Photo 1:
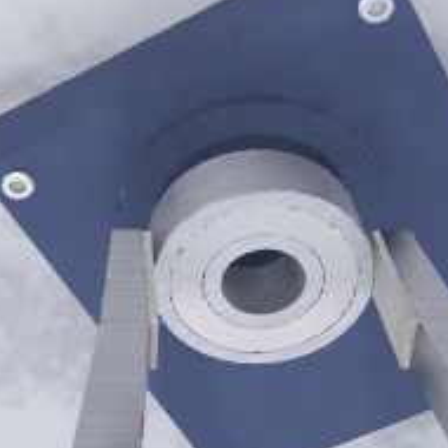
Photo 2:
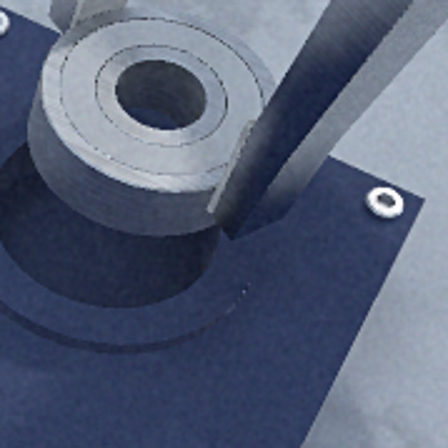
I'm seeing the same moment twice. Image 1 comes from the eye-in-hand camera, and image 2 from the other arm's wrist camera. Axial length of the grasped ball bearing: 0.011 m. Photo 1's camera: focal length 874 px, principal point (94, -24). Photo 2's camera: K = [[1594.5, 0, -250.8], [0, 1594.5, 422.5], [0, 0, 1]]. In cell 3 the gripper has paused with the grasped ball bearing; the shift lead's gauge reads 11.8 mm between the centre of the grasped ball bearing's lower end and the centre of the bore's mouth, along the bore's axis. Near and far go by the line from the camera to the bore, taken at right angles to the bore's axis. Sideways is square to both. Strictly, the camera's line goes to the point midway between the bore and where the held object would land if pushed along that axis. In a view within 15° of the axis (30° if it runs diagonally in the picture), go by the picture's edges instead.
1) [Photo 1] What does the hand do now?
Move the grasped ball bearing 0.8 mm right and 5.8 mm away from the camera. Then slide it straight in.
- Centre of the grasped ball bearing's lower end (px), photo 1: (252, 236)
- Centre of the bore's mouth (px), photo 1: (252, 216)
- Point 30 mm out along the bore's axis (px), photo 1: (284, 345)
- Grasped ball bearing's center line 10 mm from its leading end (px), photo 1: (262, 279)
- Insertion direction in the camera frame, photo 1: [0.00, -0.40, 0.92]
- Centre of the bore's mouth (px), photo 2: (105, 212)
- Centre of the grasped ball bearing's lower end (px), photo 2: (143, 141)
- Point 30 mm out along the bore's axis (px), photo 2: (152, 83)
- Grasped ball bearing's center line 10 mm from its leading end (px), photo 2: (159, 97)
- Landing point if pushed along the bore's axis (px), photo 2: (125, 189)
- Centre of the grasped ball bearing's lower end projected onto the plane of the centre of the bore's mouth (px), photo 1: (241, 192)
